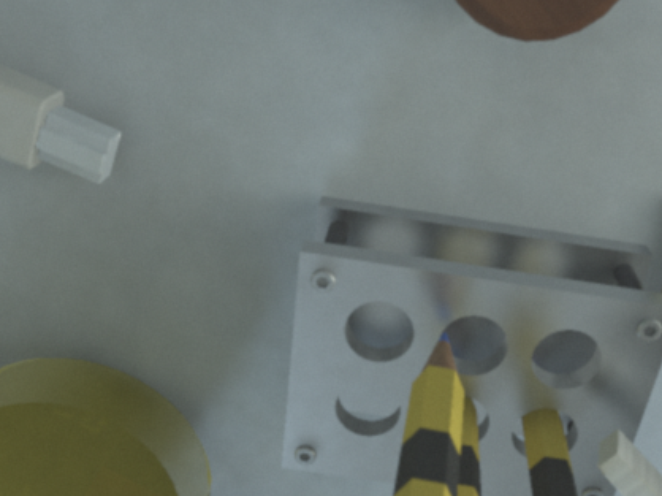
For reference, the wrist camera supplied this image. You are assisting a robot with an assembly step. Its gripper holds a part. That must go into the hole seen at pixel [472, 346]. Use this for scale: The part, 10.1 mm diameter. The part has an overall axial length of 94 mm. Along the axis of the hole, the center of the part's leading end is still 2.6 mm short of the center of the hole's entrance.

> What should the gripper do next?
Swing the part's back end 3.0° right, pivoting on its leading end. Shift the part 6.1 mm right and 4.6 mm away from the camera. Then guide it straight in.
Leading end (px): (444, 334)
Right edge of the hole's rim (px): (507, 345)
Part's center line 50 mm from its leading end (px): (426, 482)
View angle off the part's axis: 28.4°
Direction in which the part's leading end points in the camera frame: [0.11, -0.48, 0.87]
